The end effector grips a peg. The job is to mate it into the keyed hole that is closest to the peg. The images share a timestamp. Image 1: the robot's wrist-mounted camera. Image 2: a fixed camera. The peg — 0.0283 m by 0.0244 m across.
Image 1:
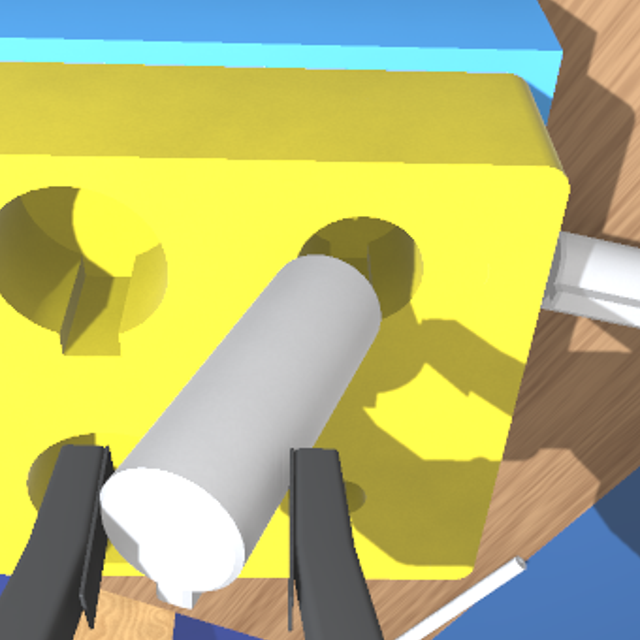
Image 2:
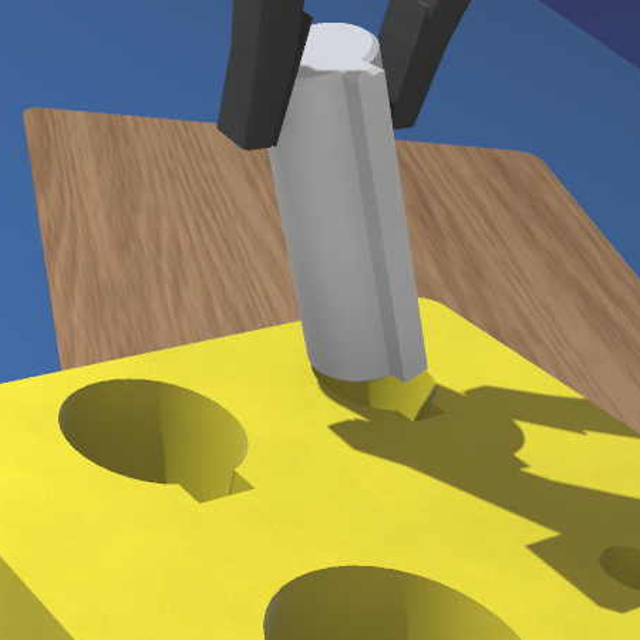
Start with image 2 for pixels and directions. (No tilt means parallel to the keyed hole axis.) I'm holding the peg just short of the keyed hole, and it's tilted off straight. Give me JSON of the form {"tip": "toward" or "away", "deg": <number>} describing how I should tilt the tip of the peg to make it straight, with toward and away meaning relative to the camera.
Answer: {"tip": "toward", "deg": 12}
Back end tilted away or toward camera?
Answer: toward
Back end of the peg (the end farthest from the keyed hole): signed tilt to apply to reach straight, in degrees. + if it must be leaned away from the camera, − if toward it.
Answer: 12°
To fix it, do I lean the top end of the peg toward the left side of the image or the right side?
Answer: Right side
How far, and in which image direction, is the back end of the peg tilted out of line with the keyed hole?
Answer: 18° to the left
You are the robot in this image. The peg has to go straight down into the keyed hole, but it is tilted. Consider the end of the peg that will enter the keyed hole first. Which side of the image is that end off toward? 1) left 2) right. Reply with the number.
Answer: 2
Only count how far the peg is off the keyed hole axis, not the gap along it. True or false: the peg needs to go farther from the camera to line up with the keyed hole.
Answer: True
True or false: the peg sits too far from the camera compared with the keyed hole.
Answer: False
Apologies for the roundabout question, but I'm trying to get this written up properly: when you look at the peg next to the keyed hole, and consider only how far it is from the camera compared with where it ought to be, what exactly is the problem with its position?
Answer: It's too close to the camera
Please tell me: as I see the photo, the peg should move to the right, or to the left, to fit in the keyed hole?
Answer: To the right
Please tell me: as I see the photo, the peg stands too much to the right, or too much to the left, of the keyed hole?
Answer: Too much to the left
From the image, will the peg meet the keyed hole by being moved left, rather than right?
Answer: No
